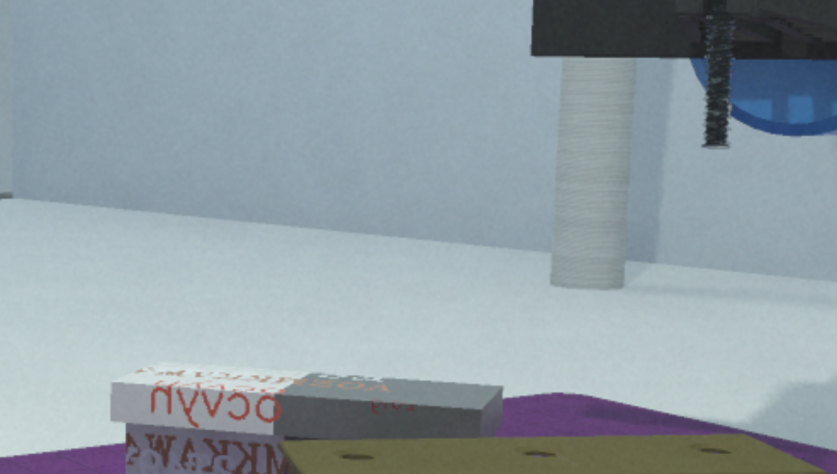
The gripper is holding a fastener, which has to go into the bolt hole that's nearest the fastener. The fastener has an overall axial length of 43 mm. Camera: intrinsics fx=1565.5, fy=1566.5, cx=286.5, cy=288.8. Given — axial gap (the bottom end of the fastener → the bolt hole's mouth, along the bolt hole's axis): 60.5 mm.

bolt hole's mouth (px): (714,448)
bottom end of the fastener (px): (715,148)
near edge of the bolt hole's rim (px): (714,451)
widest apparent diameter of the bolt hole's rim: 35 px
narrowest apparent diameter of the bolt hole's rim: 7 px
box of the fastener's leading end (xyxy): [700, 147, 730, 148]
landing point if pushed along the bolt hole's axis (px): (699,444)
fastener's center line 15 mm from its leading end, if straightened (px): (719,72)
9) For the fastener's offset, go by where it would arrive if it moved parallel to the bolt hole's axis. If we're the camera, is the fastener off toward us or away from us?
away from us
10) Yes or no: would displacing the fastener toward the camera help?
Yes
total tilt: 0.7°
